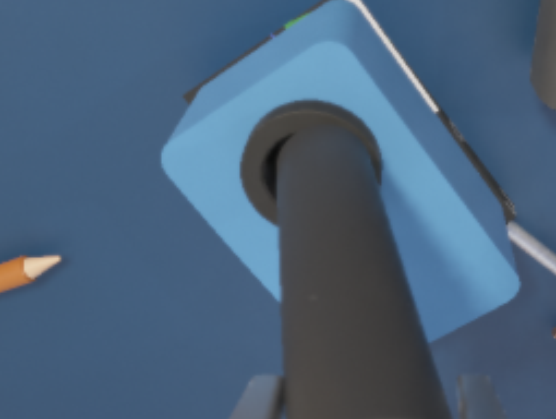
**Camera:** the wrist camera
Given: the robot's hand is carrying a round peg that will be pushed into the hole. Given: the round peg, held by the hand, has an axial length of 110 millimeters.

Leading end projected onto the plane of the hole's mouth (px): (324,164)
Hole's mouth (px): (309,176)
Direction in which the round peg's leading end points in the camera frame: [-0.14, -0.25, 0.96]
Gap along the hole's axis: 2.2 mm
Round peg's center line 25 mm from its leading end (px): (330,211)
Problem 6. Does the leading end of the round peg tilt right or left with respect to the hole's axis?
Left
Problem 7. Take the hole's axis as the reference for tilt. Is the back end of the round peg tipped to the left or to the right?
right
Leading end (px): (323,168)
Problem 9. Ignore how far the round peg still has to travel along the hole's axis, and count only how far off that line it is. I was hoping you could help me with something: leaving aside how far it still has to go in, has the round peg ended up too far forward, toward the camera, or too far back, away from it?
forward
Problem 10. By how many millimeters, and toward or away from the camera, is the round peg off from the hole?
4.5 mm toward the camera.
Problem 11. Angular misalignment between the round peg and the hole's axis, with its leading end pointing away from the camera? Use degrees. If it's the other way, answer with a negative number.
6
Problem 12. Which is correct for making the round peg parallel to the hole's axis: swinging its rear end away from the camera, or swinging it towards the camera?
Away
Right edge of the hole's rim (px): (356,186)
